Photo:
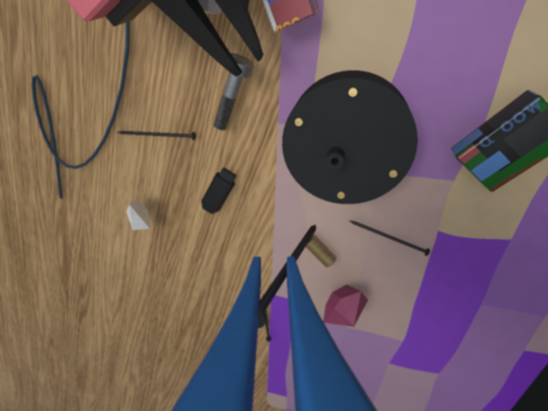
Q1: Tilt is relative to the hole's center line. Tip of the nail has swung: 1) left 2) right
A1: 2

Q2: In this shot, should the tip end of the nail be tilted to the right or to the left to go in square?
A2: It should be tilted to the left.

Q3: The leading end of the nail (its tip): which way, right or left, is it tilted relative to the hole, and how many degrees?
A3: Right, 9.2°

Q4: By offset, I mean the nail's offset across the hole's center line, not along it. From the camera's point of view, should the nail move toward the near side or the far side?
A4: Toward the near side.

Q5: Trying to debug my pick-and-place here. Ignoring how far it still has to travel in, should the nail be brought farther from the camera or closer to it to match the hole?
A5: Closer

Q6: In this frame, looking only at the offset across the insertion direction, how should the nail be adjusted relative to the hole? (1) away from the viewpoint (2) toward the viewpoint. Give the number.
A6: 2

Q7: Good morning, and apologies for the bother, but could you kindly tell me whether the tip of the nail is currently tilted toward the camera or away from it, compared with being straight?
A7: Away

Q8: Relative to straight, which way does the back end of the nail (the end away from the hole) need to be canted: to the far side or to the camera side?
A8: Far side

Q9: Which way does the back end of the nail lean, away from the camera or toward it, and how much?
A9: Toward the camera, 10.4 degrees.

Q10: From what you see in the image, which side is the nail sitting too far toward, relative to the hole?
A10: The left

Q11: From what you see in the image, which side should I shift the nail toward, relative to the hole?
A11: The right
